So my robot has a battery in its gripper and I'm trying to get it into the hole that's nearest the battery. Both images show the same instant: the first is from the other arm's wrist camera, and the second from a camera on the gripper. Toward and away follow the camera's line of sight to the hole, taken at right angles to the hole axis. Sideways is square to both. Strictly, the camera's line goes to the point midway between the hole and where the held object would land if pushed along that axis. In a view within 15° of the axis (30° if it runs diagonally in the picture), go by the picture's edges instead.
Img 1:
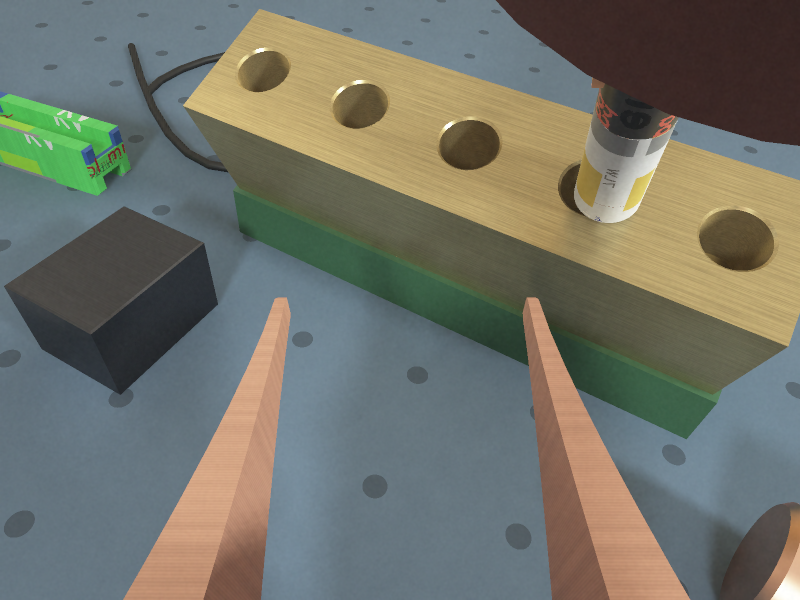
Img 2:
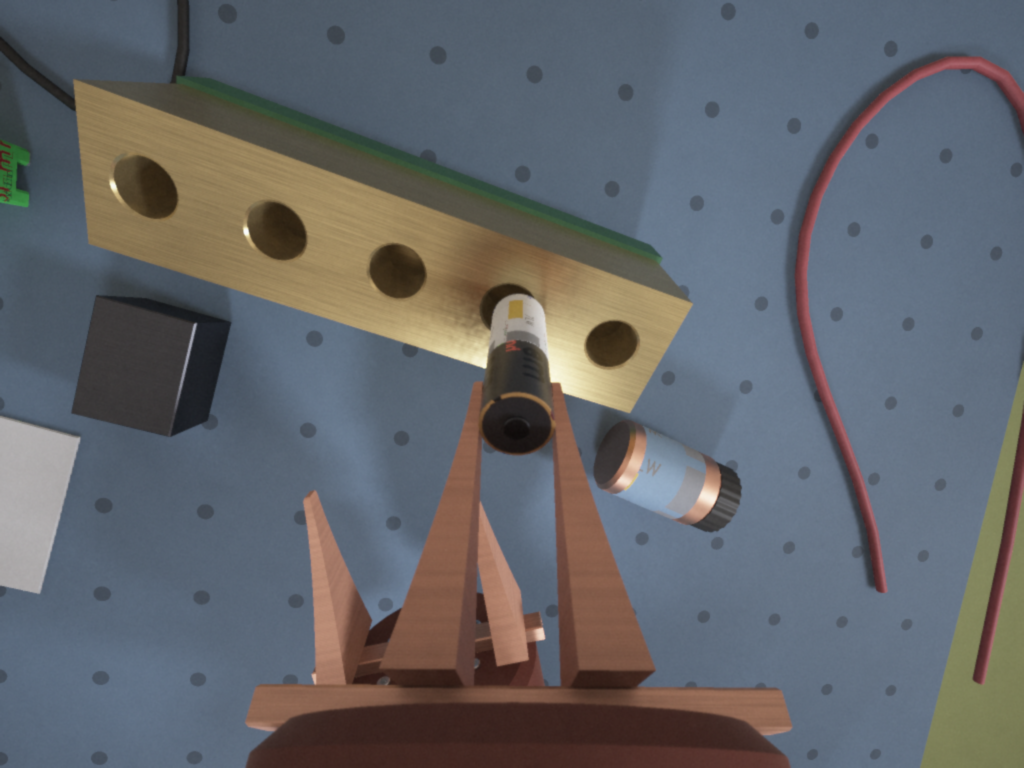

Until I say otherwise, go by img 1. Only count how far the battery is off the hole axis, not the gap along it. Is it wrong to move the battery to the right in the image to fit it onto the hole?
Yes
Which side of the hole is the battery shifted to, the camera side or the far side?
The camera side, 1.9 mm.
